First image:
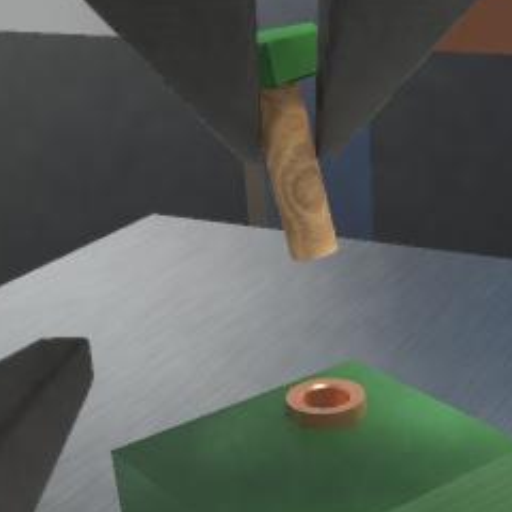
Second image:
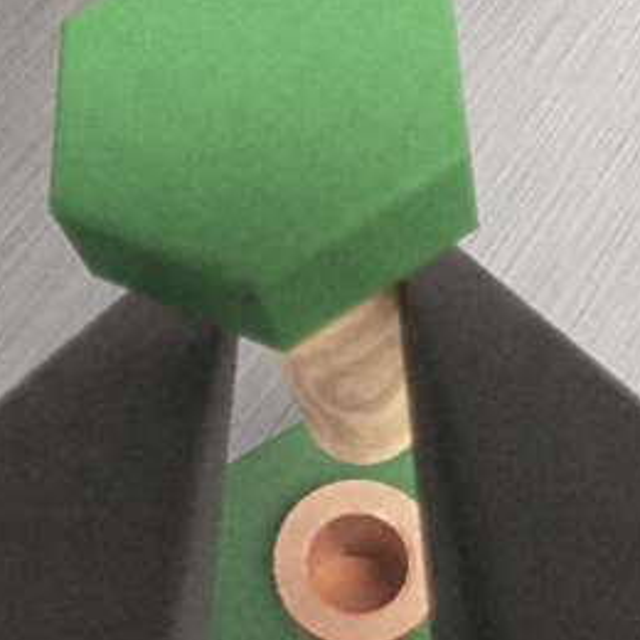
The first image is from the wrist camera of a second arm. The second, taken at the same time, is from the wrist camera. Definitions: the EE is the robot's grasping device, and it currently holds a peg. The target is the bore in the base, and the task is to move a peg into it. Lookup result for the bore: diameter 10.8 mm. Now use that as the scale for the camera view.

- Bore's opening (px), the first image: (325, 395)
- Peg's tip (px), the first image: (314, 252)
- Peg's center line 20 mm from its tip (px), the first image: (292, 161)
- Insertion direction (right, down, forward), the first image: [0.03, 0.90, 0.44]
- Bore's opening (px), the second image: (358, 560)
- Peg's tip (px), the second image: (365, 406)
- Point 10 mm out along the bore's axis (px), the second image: (360, 535)
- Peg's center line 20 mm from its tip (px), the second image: (326, 294)
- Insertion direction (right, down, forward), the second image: [0.00, 0.43, 0.90]
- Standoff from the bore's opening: 31.8 mm
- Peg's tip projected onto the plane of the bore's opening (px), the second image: (355, 511)
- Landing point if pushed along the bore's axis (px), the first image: (322, 385)
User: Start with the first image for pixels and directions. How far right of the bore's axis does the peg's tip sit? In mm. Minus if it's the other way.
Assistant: -0.5
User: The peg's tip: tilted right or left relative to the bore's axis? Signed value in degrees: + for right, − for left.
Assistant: 10
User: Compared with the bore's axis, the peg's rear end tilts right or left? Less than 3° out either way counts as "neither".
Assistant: Left
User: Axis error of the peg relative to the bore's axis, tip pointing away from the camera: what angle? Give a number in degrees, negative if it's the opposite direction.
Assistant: -3
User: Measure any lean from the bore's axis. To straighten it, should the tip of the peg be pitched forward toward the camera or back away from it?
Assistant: The tip should be pitched back away from the camera.
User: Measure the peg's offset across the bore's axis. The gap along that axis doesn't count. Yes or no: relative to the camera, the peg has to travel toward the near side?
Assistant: Yes
